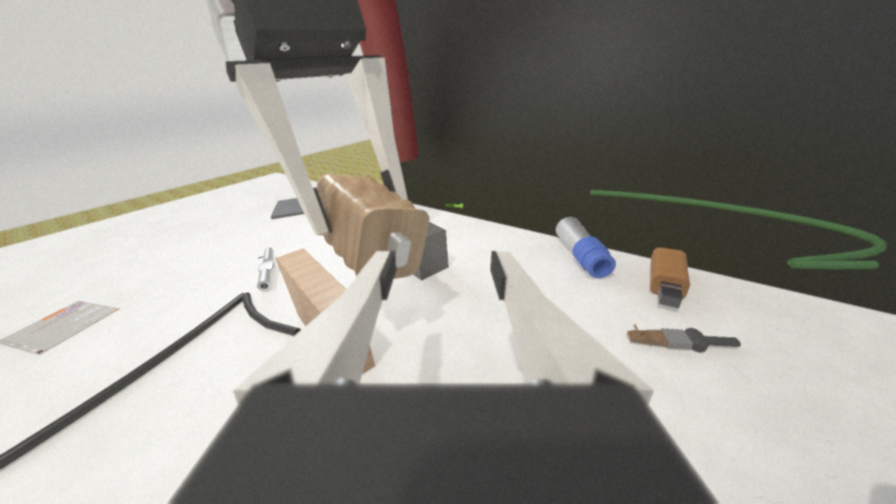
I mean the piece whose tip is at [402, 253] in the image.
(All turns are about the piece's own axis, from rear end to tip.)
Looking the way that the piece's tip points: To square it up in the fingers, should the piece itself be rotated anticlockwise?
No
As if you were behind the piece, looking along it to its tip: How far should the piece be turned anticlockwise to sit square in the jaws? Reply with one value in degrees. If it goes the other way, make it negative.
-17
